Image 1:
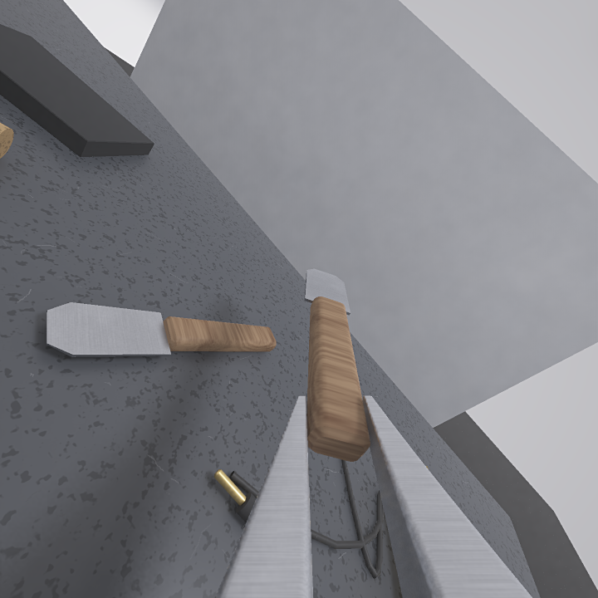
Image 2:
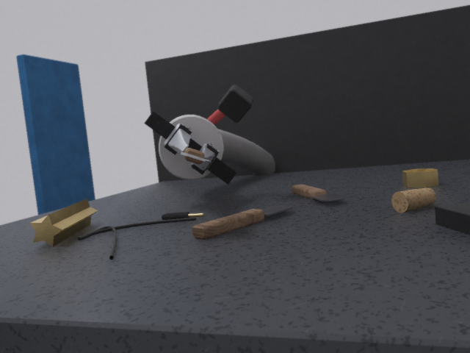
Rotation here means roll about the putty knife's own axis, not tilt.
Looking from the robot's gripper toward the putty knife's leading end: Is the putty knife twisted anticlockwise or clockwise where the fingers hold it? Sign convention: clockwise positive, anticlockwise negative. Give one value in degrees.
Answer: 19

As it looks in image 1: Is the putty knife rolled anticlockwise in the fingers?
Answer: no

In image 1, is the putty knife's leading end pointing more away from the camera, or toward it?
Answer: away

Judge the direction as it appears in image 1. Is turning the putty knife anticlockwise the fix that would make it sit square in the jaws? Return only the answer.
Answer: yes
